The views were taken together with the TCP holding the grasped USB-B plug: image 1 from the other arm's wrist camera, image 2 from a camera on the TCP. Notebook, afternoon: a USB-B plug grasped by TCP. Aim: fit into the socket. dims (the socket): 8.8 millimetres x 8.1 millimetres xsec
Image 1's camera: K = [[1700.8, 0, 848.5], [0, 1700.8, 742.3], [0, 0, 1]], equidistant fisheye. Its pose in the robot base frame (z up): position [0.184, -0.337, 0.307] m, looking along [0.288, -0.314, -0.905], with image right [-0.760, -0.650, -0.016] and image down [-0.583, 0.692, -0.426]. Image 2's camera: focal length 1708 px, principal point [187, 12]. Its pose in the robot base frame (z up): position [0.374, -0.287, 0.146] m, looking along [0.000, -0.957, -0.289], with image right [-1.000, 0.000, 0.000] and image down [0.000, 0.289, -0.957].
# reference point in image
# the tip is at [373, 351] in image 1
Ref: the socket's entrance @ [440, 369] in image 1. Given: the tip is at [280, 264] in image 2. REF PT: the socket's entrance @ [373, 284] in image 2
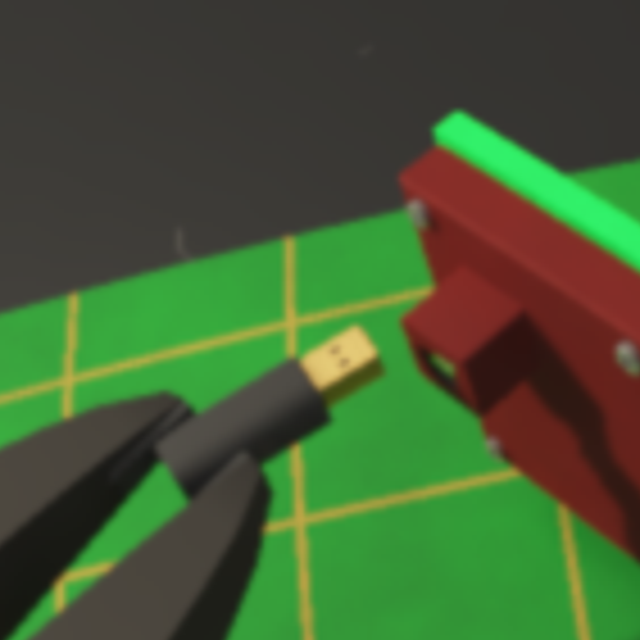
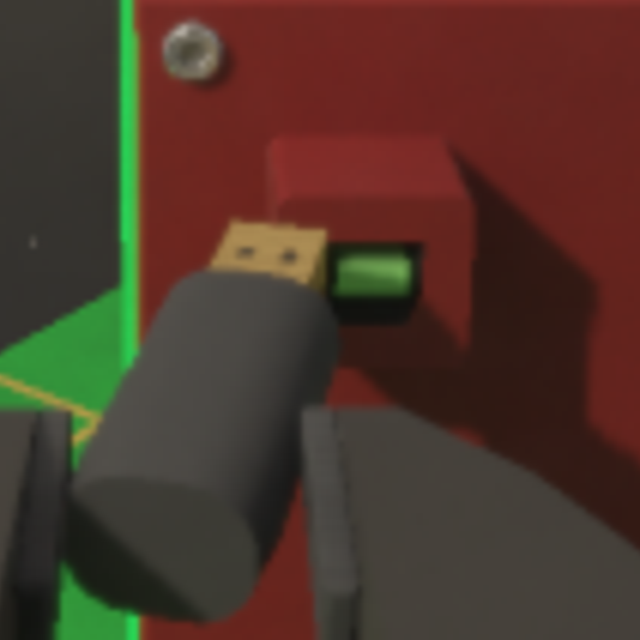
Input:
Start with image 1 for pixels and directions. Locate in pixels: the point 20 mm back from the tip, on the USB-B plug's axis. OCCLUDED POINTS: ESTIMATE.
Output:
[274, 412]
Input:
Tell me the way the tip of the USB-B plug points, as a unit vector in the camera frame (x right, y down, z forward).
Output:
[0.81, -0.54, 0.22]
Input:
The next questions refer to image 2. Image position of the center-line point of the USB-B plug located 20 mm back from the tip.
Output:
[228, 383]
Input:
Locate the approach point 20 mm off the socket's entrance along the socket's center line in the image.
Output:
[400, 398]
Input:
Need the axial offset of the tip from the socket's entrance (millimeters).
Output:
6.6
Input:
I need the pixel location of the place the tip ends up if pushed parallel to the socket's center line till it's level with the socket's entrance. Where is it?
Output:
[276, 232]
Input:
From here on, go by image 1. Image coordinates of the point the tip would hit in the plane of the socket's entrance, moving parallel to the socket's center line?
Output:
[401, 327]
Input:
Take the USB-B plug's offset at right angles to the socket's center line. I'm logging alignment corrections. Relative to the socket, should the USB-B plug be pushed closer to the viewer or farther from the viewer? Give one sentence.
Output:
It should be pushed closer to the viewer.
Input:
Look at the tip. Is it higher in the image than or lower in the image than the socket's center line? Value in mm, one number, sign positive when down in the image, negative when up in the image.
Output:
-10.0
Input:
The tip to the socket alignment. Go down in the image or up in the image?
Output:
Down
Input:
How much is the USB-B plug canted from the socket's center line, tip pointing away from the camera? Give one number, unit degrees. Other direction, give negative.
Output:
-9.7
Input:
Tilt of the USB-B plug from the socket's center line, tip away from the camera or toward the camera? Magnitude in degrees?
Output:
9.7° toward
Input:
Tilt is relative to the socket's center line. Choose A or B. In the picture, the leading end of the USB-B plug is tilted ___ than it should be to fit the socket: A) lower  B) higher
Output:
A
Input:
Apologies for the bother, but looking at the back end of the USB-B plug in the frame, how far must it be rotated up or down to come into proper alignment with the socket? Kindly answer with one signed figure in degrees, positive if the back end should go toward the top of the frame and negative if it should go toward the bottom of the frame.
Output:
-10.0°
